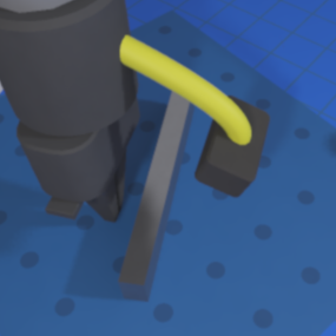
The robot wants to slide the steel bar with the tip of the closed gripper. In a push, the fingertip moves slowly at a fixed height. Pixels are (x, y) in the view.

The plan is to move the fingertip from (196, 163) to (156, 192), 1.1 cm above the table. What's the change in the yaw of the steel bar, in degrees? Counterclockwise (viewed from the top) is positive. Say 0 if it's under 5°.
0
